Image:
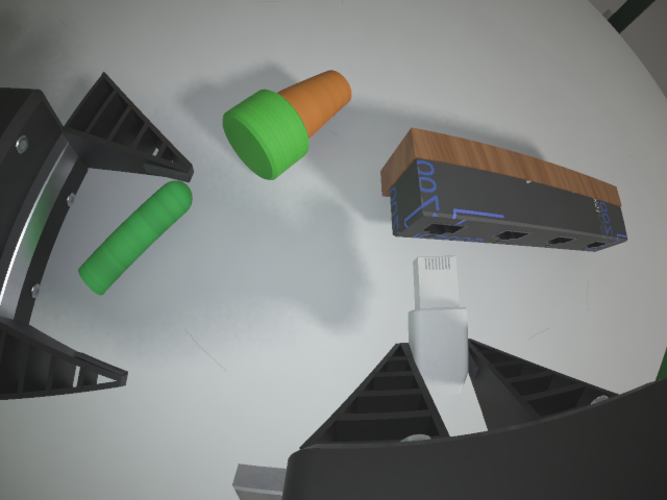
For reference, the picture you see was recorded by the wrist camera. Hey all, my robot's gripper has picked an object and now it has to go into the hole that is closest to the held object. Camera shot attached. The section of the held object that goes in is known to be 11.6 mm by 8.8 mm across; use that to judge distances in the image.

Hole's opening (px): (443, 228)
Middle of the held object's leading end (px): (433, 258)
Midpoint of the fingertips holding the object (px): (433, 346)
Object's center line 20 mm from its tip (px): (437, 326)
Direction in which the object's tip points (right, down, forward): [0.00, -0.97, 0.25]
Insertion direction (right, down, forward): [0.00, -0.97, 0.25]
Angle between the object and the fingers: 58°
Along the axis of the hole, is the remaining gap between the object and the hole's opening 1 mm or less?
No
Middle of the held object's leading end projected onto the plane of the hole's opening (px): (430, 222)
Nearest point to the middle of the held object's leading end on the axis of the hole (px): (446, 262)
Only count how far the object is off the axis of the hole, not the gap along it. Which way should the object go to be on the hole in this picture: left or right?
right
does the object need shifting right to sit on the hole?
yes
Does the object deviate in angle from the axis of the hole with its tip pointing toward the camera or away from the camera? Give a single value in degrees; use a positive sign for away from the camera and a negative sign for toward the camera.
0
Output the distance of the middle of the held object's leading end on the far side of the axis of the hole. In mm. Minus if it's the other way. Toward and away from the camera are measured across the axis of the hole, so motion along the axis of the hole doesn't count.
-7.8
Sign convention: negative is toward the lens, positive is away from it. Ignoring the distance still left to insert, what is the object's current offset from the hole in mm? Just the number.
-7.8
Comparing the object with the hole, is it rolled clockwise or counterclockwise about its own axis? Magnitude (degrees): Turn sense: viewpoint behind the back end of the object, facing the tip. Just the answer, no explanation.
13° counterclockwise
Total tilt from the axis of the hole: 0°
